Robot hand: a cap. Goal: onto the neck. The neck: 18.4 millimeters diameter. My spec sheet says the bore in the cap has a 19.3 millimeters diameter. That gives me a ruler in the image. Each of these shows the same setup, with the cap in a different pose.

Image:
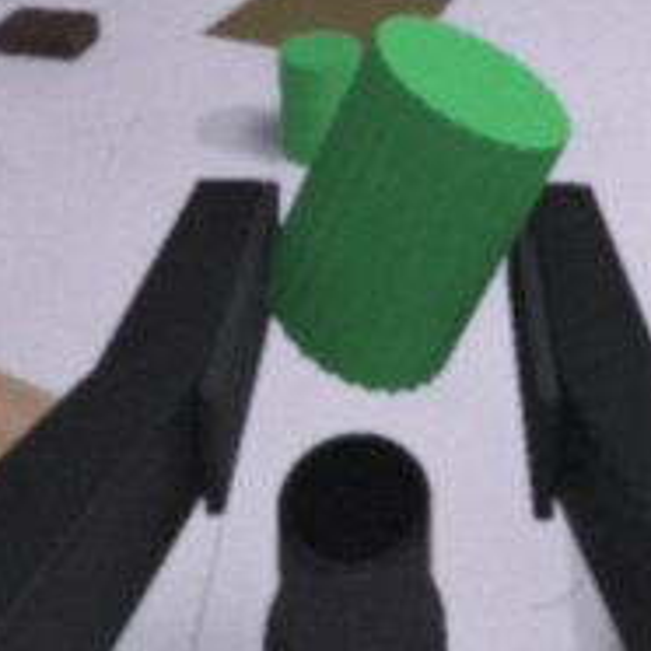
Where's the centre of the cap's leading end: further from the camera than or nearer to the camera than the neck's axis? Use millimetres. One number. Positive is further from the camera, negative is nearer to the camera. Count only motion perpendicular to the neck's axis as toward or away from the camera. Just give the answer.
+5.0

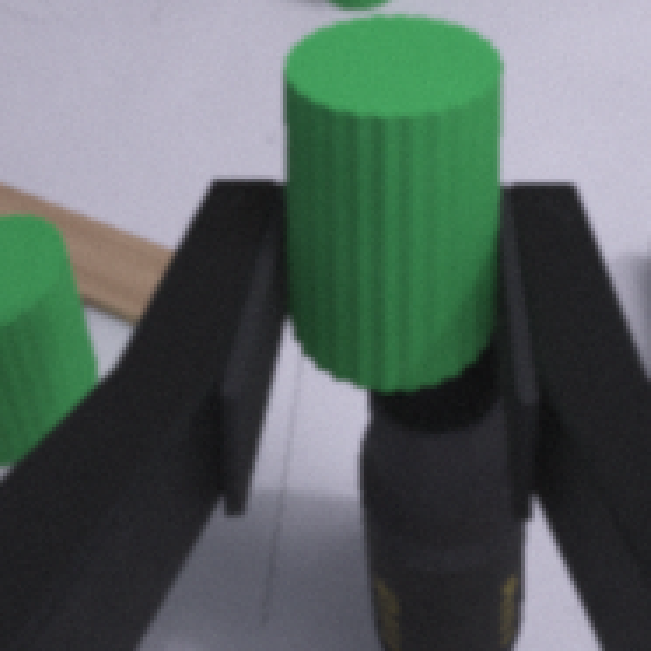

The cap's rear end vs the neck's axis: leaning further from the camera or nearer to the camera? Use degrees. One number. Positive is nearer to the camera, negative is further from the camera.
-12

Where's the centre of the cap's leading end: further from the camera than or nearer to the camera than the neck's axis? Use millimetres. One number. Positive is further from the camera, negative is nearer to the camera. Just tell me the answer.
-0.8

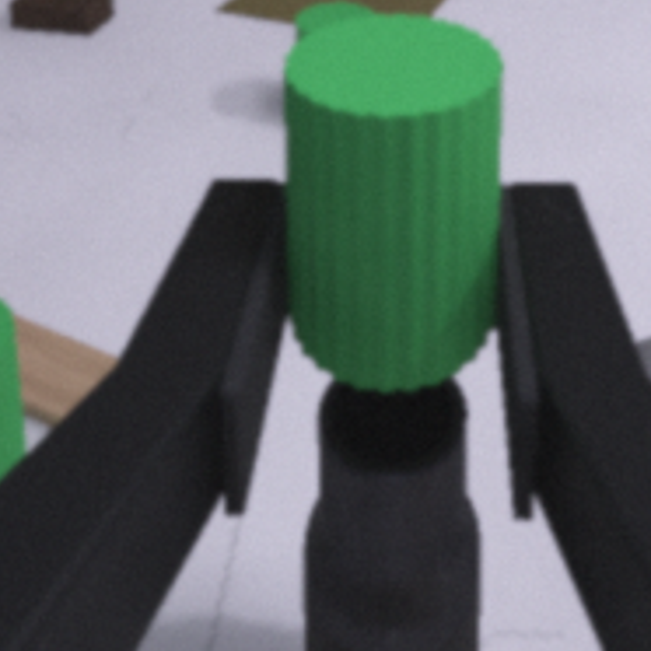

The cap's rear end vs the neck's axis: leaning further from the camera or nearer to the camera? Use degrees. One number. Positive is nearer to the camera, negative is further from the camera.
0

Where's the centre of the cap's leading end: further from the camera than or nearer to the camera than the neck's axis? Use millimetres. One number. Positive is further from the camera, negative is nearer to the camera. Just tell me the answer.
0.0

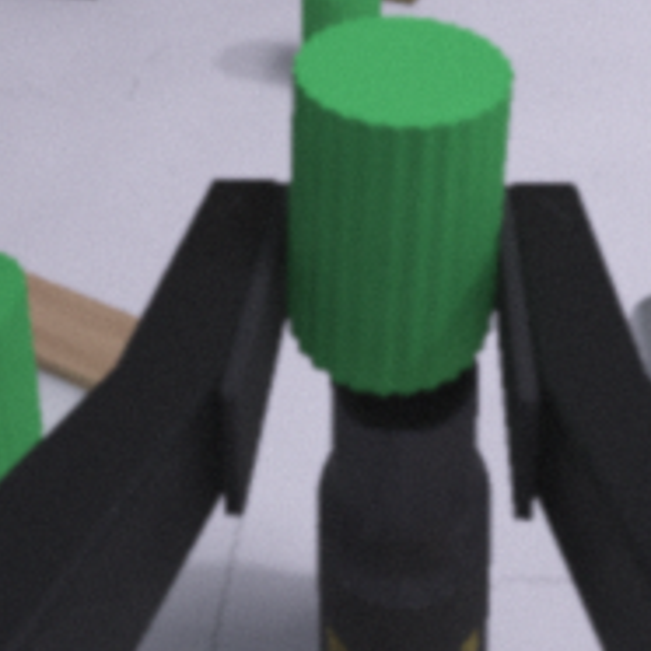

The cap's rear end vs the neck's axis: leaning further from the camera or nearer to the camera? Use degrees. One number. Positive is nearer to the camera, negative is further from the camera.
0

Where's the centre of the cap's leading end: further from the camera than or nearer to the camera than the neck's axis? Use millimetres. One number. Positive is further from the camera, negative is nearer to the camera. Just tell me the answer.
-0.7

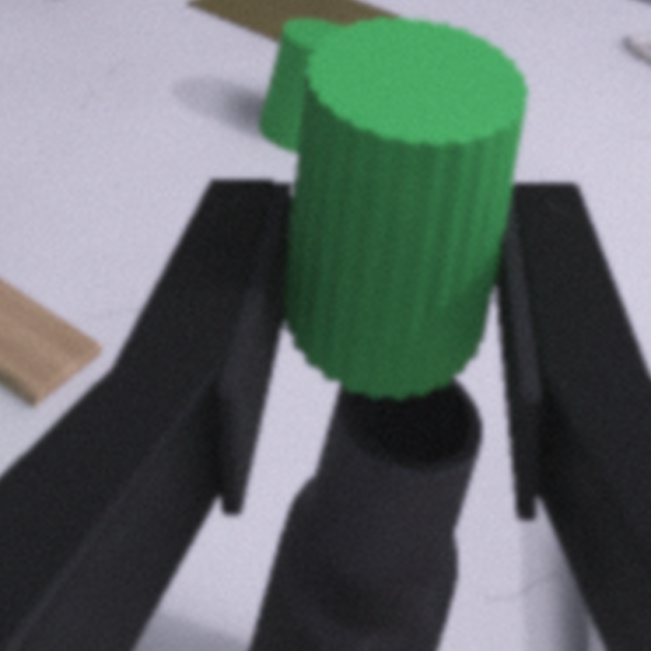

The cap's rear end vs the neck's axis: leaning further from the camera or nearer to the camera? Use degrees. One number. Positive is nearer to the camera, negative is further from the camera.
+10

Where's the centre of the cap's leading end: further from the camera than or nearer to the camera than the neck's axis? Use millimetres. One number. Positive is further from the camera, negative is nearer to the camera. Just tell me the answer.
-1.3

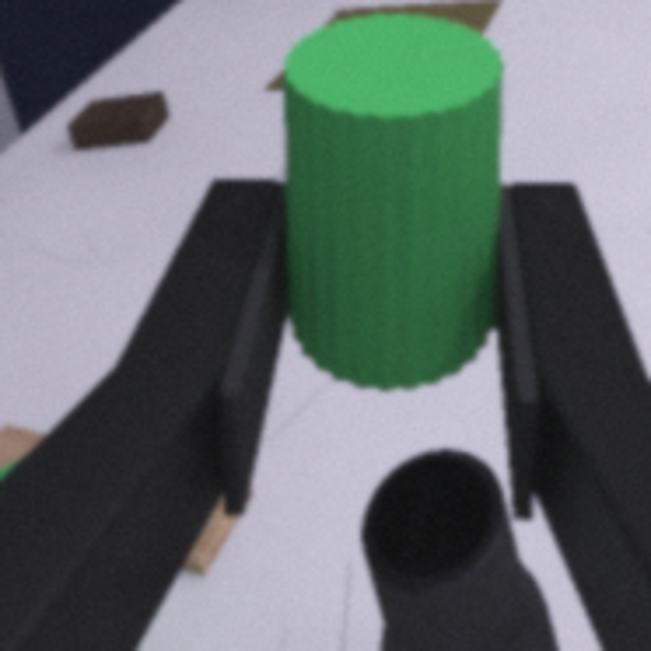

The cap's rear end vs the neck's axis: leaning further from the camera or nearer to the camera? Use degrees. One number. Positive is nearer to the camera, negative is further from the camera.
+4

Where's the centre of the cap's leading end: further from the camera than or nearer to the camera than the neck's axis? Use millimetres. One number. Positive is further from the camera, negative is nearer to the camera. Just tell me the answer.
+0.4

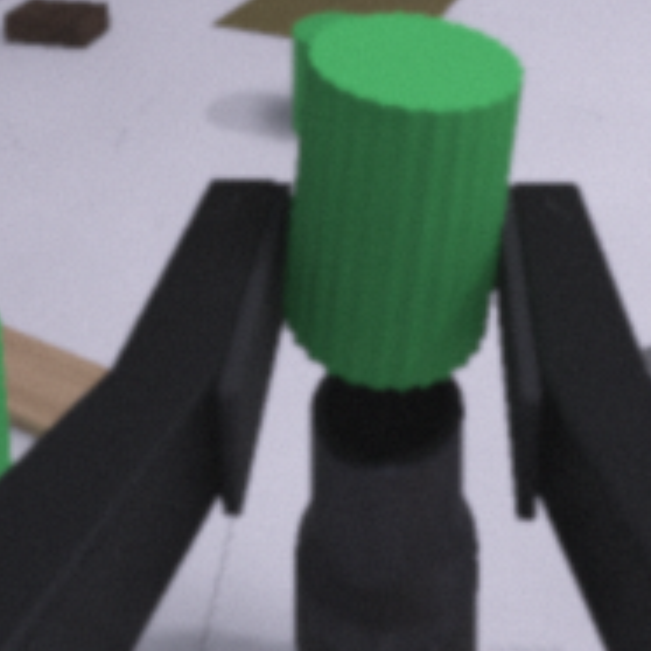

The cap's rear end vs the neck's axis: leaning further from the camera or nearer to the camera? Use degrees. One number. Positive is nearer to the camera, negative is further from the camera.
0

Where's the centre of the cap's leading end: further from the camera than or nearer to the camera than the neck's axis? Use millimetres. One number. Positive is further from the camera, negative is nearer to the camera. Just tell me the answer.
+1.9

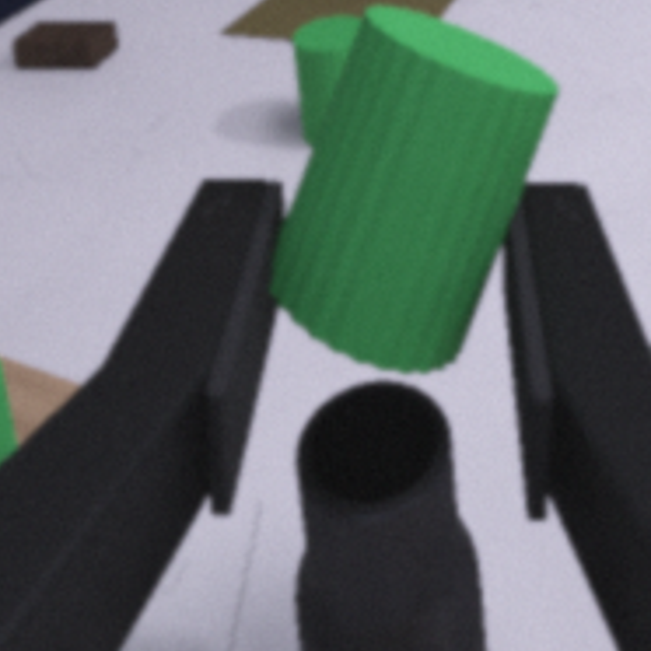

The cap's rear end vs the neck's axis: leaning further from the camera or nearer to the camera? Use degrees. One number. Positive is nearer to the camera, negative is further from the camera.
-9

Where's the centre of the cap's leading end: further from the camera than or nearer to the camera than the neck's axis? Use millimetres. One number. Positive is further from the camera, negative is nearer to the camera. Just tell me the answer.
+3.3
